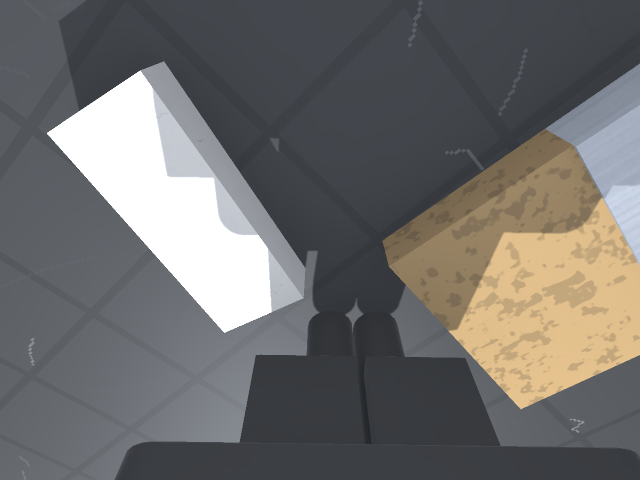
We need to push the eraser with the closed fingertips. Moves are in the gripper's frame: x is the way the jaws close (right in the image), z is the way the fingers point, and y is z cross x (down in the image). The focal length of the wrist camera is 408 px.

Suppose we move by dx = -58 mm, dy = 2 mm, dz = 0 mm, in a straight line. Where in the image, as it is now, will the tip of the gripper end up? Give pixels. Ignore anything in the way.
[147, 335]

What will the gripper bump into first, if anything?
The eraser
